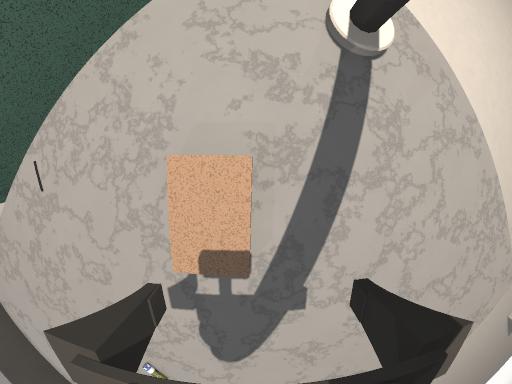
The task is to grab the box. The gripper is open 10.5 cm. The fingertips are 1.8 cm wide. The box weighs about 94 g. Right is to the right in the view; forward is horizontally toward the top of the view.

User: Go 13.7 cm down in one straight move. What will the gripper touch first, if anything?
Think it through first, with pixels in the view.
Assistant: Path of the gripper's tip: (257, 300) to (256, 226)
Height above the table: 14.9 cm to 1.2 cm
After 11.3 cm, a finger hits the box at (203, 241).
Answer: The box
